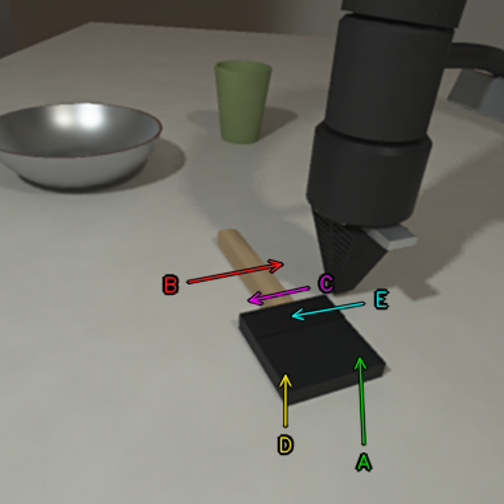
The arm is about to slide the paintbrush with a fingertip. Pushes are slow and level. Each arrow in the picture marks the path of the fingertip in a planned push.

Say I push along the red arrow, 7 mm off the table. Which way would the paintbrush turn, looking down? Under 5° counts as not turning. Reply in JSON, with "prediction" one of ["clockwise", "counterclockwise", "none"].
{"prediction": "clockwise"}
